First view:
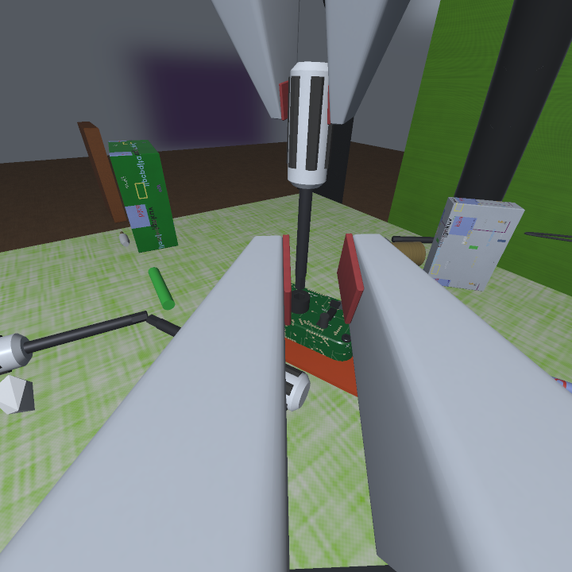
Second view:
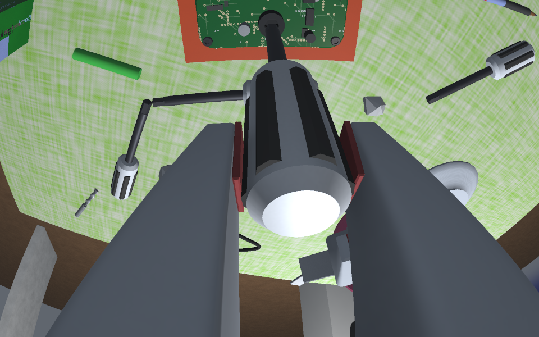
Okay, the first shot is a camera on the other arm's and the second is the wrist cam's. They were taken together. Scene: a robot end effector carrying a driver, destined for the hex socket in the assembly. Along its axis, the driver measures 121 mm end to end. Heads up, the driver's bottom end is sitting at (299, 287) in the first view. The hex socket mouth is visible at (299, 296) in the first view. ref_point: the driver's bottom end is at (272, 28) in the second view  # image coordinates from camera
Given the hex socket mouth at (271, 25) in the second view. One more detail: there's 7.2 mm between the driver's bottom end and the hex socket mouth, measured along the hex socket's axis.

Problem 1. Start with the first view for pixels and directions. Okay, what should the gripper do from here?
It's lined up and straight, so push it straight in.
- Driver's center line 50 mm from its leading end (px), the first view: (304, 216)
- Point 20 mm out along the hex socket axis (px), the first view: (301, 271)
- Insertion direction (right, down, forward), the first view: [-0.03, 0.83, 0.56]
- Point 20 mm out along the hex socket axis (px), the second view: (273, 35)
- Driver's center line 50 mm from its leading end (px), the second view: (278, 63)
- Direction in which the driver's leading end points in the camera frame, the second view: [-0.03, -0.69, 0.73]
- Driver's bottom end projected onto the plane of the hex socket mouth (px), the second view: (271, 25)
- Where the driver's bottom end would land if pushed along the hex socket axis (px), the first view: (299, 295)

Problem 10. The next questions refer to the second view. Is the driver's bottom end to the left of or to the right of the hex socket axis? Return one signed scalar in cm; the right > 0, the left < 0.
-0.01

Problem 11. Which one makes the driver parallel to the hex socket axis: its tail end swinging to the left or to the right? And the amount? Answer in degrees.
0°

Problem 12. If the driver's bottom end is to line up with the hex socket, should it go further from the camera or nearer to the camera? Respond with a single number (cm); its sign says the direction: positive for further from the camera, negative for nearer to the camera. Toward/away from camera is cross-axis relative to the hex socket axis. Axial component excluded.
+0.01
